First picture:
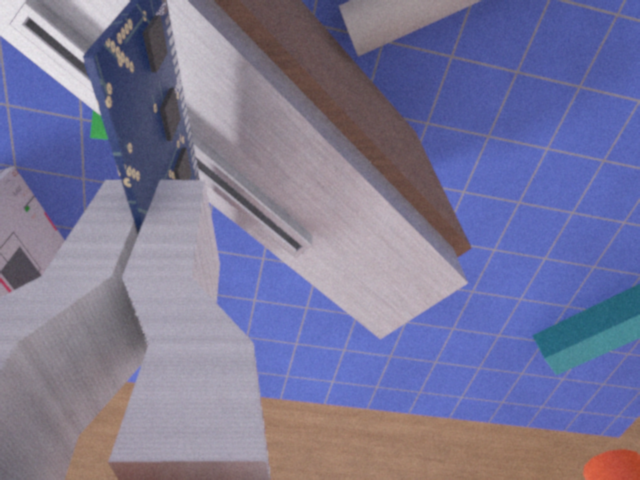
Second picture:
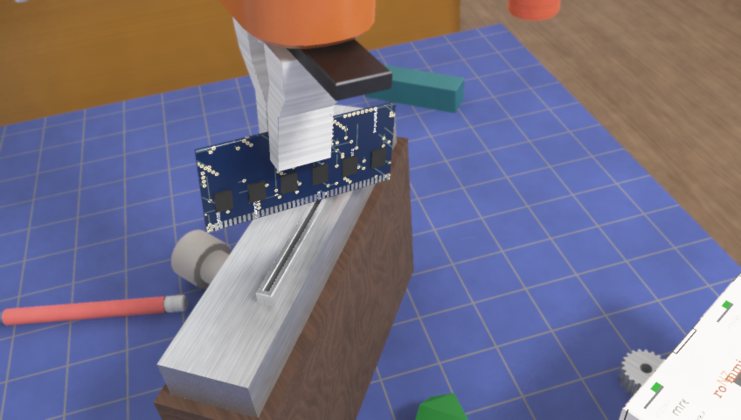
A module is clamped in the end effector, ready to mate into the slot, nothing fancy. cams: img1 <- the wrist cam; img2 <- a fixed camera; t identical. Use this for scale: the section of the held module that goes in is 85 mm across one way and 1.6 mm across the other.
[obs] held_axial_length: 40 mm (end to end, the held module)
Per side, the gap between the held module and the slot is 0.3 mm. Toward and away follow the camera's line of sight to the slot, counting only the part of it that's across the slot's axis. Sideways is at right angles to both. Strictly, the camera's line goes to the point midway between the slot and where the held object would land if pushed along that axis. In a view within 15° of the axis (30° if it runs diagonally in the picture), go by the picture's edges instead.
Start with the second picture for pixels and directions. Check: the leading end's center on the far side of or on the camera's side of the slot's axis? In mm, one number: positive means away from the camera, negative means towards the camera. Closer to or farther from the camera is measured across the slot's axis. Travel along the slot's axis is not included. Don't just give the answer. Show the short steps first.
The second picture: leading end at (302, 204), slot at (307, 218)
The first picture: leading end at (193, 160), slot at (182, 151)
Let g be the gap along the axis, d the offset away from the second picture's camera, and s the offset to the right in the second picture
s ≈ -1.0 mm
In the second picture it looks 6.3 mm out along the axis: 0.75 g + 0.66 d = 6.3
In the first picture it looks 3.3 mm across the axis (right is positive): 0.98 d + 0.19 s = 3.3
Solving: g = 5.3 mm, d = 3.6 mm
Answer: 3.6
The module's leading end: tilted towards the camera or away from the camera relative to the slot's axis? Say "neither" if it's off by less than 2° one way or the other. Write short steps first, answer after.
If it were straight, the module would be seen about 50° from end-on
It's seen about 51° from end-on
Its tail end leans 51 - 50 = 1° away from the camera, so its leading end points towards the camera
Answer: neither
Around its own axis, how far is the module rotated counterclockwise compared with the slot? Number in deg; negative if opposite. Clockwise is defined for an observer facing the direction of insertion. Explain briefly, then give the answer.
Across its leading end, its midline runs from (211, 230) to (384, 180)
Matched to the slot, that would run from (261, 265) to (336, 153)
So it's rolled about 43° clockwise
Answer: -43
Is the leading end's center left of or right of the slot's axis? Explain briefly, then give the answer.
Leading end at (302, 204), slot at (307, 218)
Gap along the axis ≈ 5.3 mm
Pushed straight in, it lands at (304, 213)
Its miss has a component of 2.4 px left
Scale that way ≈ 2.32 px/mm
Offset = 2.4 / 2.32 = 1.0 mm
Answer: left
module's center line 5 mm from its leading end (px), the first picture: (189, 172)
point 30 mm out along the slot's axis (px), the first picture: (155, 213)
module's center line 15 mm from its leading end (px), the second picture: (302, 176)
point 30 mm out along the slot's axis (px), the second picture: (297, 163)
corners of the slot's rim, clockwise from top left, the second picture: (339, 160), (343, 161), (270, 288), (265, 287)
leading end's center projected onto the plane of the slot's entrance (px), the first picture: (197, 151)
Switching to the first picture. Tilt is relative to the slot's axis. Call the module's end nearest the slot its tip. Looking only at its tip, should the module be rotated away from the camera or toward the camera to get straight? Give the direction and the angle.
Away from the camera, 7°
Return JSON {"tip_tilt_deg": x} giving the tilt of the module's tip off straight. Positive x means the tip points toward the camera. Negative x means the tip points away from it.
{"tip_tilt_deg": 7}
